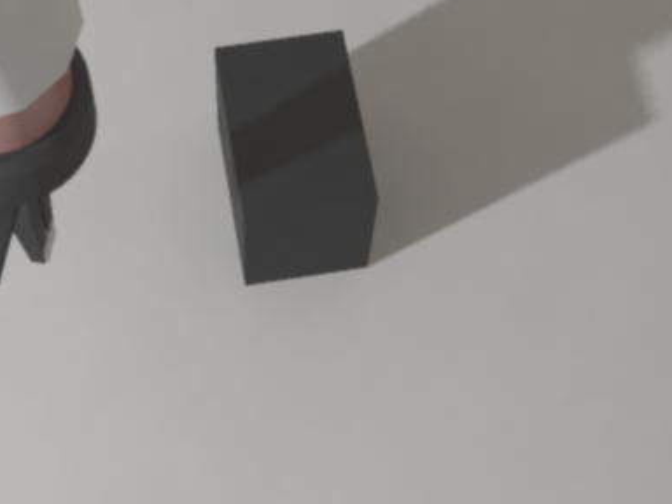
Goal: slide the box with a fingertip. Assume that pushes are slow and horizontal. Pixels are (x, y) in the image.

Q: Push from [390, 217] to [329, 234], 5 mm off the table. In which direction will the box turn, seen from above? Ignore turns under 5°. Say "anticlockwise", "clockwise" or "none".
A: clockwise

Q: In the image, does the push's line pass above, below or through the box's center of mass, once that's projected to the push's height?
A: Below it

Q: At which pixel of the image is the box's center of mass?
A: [292, 160]
